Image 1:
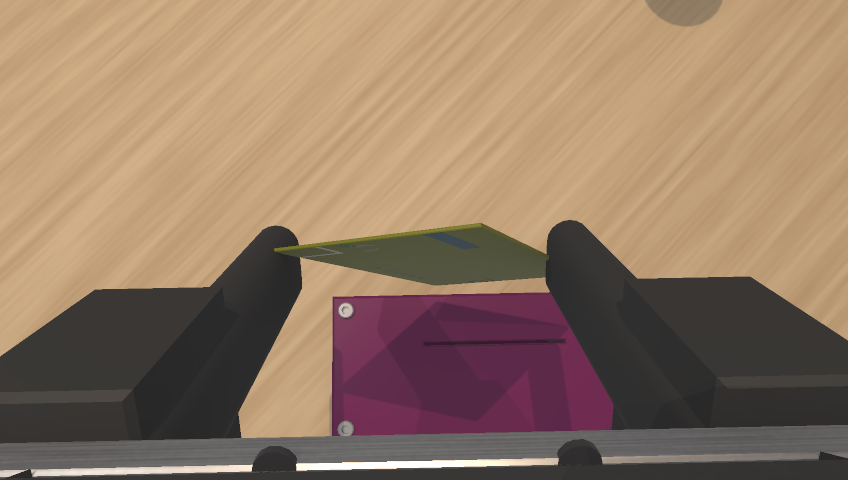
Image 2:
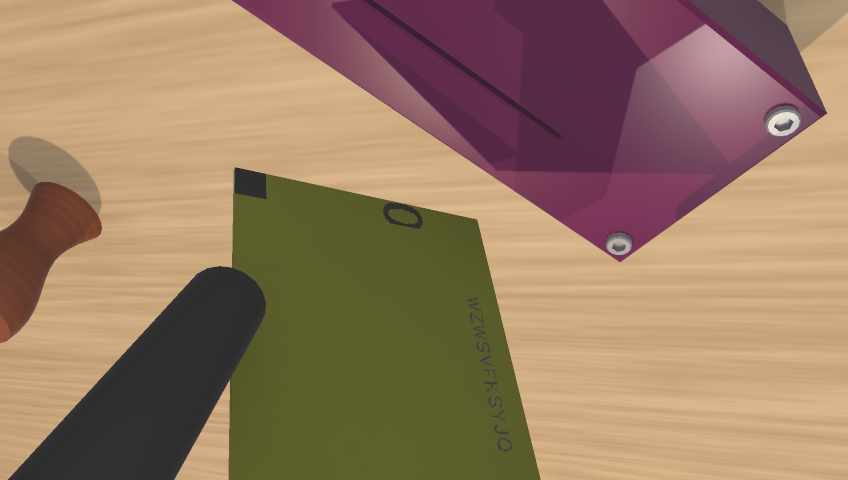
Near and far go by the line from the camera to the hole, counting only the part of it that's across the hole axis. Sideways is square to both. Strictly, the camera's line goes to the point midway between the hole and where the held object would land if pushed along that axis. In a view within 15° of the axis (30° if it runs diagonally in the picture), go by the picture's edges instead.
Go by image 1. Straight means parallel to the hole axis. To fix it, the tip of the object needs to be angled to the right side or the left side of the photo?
It needs to be angled to the left side.
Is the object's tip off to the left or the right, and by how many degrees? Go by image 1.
The right, 28°
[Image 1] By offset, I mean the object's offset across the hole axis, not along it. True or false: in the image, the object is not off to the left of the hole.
True
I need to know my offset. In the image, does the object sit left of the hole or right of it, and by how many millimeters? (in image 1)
Right of it, 1.4 mm
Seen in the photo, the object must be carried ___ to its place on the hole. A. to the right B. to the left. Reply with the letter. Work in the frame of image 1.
B
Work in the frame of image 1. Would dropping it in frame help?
Yes
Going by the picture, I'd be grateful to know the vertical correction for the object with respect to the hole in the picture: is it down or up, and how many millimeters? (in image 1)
Down, 21.7 mm
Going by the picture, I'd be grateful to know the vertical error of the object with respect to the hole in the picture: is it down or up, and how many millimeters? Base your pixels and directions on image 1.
Up, 21.7 mm
